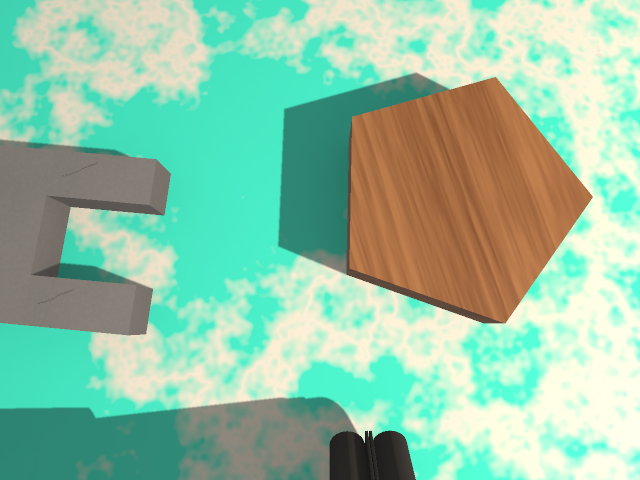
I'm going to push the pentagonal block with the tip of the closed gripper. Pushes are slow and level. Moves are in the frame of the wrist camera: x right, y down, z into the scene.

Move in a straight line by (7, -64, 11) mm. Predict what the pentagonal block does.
It slides, and turns clockwise by about 35° (seen from above).

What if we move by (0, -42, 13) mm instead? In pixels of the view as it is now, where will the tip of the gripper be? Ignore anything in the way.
(362, 277)

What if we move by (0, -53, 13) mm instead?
(362, 235)
